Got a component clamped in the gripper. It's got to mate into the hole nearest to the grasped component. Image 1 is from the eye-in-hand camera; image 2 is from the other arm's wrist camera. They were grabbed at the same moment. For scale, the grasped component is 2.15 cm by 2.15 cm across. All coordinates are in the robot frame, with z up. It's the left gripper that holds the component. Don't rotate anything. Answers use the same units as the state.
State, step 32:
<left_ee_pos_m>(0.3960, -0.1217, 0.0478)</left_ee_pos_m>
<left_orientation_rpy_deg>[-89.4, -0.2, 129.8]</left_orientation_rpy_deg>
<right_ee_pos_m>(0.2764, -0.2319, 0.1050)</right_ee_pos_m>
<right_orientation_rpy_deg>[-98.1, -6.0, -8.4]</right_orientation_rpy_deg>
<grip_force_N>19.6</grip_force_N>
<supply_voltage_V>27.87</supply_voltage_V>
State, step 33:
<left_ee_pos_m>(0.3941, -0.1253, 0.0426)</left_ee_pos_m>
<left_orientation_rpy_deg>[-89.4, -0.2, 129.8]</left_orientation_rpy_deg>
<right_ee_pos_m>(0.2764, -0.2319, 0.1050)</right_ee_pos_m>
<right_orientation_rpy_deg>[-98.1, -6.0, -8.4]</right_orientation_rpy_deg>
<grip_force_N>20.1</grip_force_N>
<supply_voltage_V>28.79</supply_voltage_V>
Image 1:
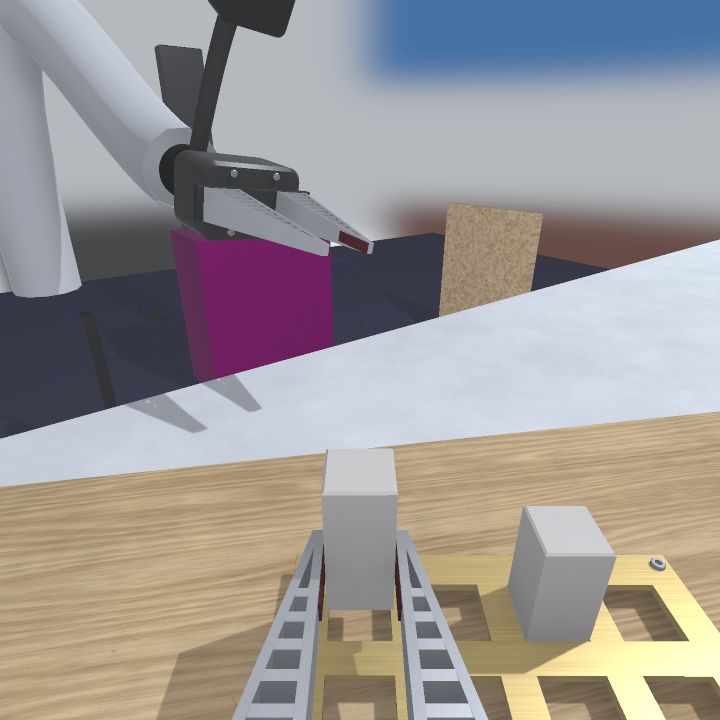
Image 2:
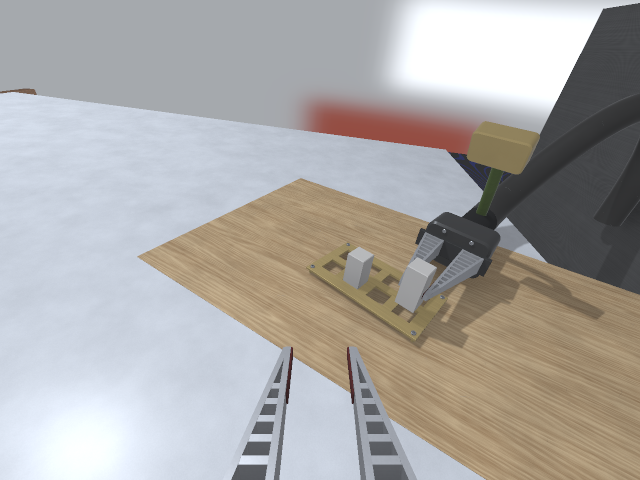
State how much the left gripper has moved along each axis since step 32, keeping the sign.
(-0.0019, -0.0036, -0.0052)

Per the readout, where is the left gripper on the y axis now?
-0.1253

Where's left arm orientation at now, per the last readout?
[-89.4, -0.2, 129.8]

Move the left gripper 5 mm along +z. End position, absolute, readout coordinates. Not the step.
(0.3941, -0.1253, 0.0476)
